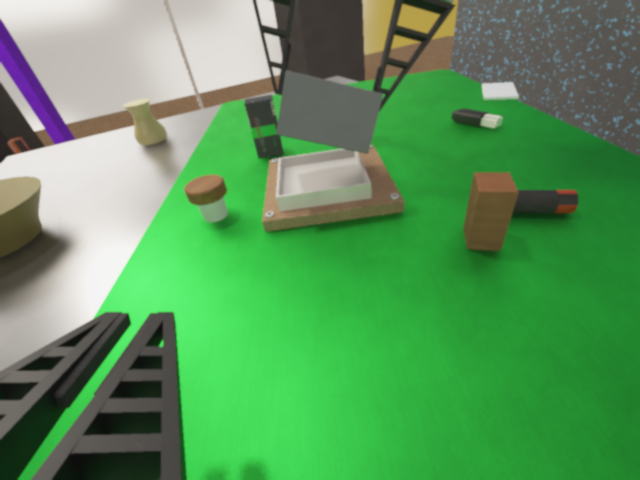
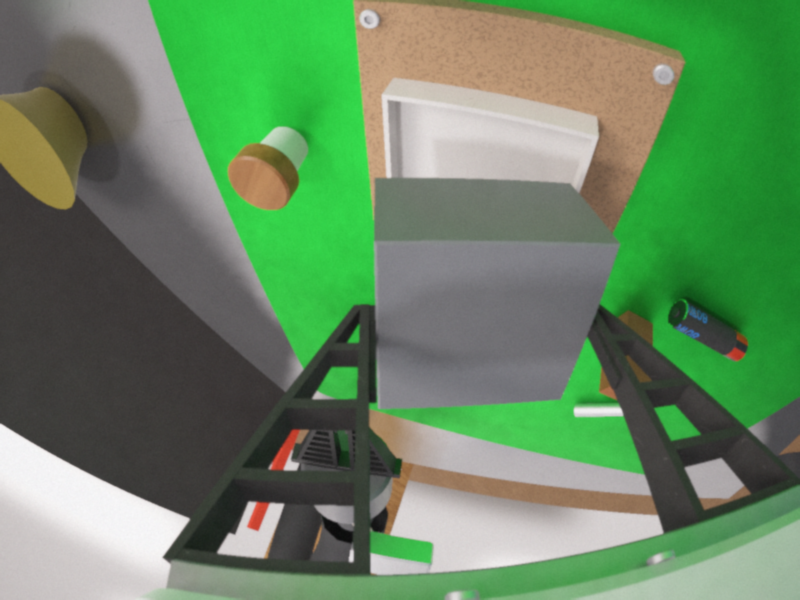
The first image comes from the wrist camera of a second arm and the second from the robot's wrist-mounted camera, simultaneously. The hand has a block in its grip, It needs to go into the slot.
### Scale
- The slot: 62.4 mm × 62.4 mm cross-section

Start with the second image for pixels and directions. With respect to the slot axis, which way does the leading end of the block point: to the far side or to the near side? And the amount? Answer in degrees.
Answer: far side, 20°
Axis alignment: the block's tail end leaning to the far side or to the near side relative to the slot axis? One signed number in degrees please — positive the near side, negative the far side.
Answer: 20
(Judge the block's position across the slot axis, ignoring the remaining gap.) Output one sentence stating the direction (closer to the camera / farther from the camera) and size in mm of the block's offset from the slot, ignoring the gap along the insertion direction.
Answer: The block is 7.8 mm farther from the camera.
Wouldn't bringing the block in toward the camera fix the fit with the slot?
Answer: Yes
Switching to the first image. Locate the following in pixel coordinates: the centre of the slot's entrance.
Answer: [319, 169]
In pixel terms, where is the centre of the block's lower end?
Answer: [319, 142]
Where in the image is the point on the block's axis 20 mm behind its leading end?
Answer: [325, 111]
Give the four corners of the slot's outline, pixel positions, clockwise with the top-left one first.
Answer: [280, 158], [353, 147], [368, 182], [278, 195]
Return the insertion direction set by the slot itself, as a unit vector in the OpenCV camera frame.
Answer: [0.12, 0.78, 0.62]
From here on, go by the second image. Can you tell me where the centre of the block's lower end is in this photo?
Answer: [466, 261]
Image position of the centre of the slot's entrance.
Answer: [478, 192]
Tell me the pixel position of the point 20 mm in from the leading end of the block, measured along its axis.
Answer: [478, 301]
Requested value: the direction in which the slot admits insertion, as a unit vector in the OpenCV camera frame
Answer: [0.31, -0.80, 0.52]
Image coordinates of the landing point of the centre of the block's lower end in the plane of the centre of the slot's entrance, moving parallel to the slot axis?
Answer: [480, 210]
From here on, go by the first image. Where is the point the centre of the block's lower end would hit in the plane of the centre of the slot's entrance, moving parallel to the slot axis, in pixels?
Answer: [323, 173]
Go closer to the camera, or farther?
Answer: Farther.
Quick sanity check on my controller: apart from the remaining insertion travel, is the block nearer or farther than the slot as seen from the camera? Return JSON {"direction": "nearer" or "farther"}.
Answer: {"direction": "nearer"}
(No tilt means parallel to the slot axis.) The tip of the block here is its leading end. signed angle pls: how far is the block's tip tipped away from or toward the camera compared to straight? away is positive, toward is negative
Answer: -19°
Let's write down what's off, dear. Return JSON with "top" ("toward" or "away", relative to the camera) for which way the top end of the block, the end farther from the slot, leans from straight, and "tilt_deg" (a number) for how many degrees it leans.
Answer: {"top": "away", "tilt_deg": 19}
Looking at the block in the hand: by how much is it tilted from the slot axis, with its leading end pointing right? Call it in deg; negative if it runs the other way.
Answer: -19
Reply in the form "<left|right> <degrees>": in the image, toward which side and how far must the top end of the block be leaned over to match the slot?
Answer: left 19
